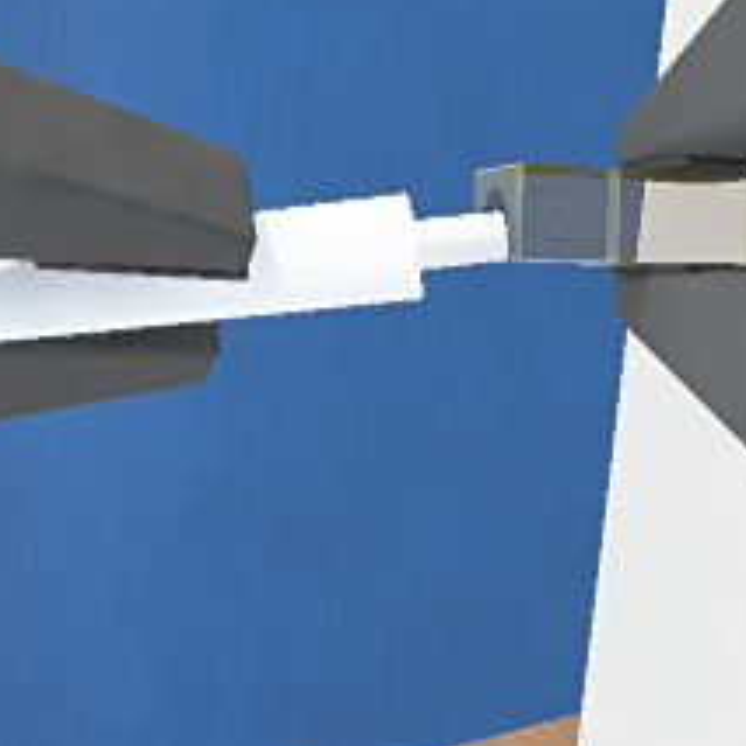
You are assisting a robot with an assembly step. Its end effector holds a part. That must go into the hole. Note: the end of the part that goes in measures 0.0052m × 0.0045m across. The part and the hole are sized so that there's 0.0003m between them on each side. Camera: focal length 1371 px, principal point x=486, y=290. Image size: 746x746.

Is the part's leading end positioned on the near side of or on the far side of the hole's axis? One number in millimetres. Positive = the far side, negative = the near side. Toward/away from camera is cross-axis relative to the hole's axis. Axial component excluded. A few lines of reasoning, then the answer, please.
Tip at x=502, y=235, hole at x=494, y=213
Gap along the axis ≈ 1.4 mm
Pushed straight in, it lands at x=516, y=236
Its miss has a component of 22.3 px to the near side
Scale that way ≈ 4.5 px/mm
Offset = 22.3 / 4.5 = 5.0 mm
=> -5.0

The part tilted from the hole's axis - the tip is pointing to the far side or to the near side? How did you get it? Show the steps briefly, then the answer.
If it were straight, the part would be seen about 65° from end-on
It's seen about 80° from end-on
Its rear end leans 80 - 65 = 15° to the far side, so its tip points to the near side
=> near side

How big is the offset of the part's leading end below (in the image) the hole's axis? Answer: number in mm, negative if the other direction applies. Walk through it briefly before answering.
Tip at x=502, y=235, hole at x=494, y=213
Gap along the axis ≈ 1.4 mm
Pushed straight in, it lands at x=516, y=236
Its miss has a component of 22.3 px toward the bottom of the picture
Scale that way ≈ 10.47 px/mm
Offset = 22.3 / 10.47 = 2.1 mm
=> +2.1

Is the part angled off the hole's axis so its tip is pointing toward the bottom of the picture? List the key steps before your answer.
Tip at x=502, y=235
30 mm back along its center line: x=177, y=272
If it were straight, that would be at x=182, y=223
The difference has a component of 51.9 px toward the bottom of the picture
At about 11.44 px/mm, that's 51.9 / 11.44 = 4.5 mm
Its rear end leans asin(4.5 / 30) = 9° that way, so its tip points toward the top of the picture
=> no
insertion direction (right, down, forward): [0.91, 0.02, 0.42]
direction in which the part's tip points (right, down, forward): [0.98, -0.12, 0.15]
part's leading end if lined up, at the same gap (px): x=481, y=212
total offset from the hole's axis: 5.4 mm
